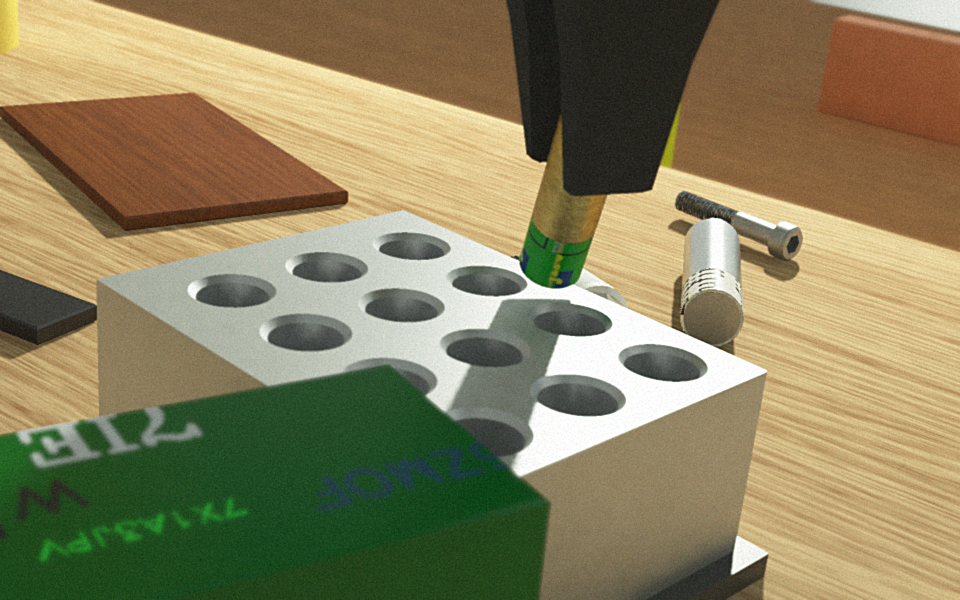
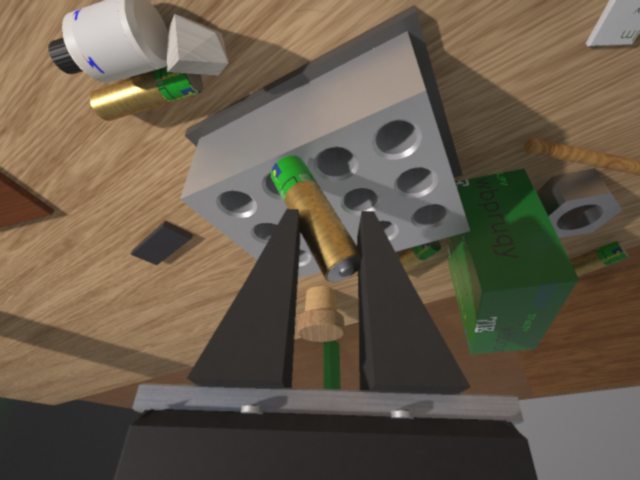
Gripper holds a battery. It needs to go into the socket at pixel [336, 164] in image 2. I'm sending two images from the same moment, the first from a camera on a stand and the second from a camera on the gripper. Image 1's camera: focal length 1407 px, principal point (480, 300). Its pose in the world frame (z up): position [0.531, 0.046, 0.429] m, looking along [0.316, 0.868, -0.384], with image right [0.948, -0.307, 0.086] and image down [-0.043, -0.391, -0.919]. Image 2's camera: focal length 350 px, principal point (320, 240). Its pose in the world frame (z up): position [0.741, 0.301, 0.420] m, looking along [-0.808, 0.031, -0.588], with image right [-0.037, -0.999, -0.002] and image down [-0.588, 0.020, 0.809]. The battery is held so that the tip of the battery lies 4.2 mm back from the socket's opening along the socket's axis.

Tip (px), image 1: (549, 267)
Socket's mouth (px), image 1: (570, 319)
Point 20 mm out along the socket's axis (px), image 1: (580, 231)
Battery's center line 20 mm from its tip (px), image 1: (569, 202)
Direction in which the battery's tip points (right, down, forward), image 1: [-0.18, 0.67, 0.72]
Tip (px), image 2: (287, 169)
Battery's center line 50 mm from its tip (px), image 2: (345, 269)
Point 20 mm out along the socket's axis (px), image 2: (337, 201)
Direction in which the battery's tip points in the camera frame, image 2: [-0.42, -0.74, 0.52]
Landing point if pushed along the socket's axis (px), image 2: (288, 162)
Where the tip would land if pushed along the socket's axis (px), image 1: (547, 284)
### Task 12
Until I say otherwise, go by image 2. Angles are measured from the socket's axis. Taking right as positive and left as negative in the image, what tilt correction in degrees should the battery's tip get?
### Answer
25°
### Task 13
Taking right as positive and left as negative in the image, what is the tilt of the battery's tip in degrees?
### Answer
-25°
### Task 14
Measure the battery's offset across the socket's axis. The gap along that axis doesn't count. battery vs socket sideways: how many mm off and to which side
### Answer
19 mm, left
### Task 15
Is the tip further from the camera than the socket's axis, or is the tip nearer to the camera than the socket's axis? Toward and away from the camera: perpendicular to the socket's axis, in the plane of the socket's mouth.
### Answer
Nearer
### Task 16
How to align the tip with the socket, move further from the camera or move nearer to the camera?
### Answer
Further
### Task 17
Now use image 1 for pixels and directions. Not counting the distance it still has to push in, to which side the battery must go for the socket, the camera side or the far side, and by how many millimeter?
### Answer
To the camera side, 18 mm.
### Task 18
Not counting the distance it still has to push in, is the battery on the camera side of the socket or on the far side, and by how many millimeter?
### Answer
On the far side, 18 mm.
